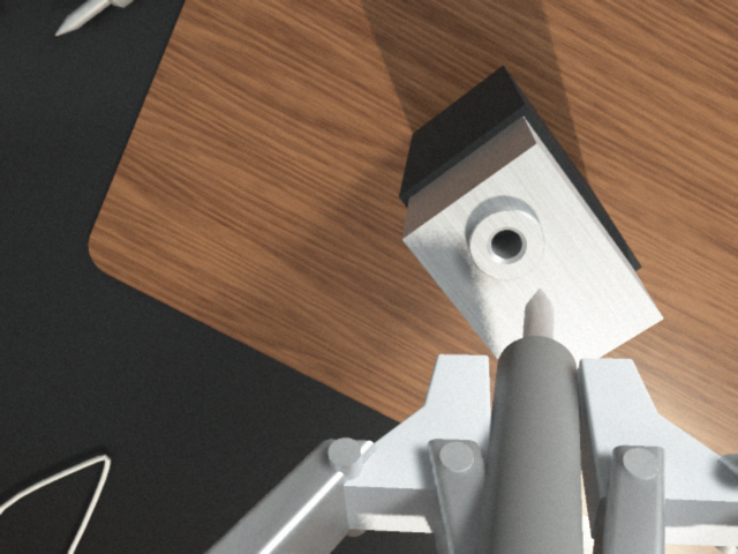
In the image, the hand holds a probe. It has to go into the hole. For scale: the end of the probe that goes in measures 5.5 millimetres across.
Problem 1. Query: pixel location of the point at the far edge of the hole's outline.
(510, 259)

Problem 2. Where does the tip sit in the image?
(540, 289)

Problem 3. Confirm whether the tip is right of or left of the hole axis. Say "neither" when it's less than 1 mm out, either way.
Right

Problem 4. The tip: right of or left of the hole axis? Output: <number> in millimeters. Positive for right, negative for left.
4.5

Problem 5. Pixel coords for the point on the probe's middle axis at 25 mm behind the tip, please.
(537, 359)

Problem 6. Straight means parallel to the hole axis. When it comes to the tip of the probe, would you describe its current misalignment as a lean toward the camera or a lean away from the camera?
Toward

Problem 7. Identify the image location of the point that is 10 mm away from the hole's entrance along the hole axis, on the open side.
(510, 260)

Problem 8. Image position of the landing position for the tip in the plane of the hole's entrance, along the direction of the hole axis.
(527, 244)

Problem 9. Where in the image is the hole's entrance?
(506, 245)

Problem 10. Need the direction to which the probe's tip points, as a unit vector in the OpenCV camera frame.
[0.21, -0.44, 0.87]

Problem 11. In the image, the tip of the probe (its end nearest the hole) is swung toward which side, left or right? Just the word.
right

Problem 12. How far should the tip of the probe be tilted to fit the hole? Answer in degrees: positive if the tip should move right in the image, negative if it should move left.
-8.2°
